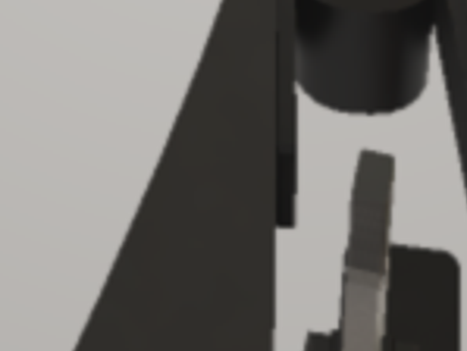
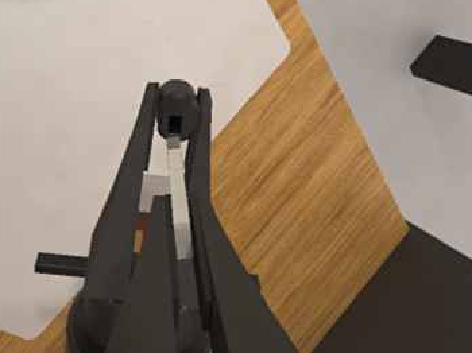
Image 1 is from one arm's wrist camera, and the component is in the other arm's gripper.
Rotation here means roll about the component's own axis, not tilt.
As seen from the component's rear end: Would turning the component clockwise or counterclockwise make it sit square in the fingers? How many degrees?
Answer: clockwise, 7 degrees

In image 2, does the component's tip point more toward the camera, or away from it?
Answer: away

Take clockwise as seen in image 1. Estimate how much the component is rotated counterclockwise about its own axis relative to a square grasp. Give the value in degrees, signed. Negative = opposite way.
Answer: -7
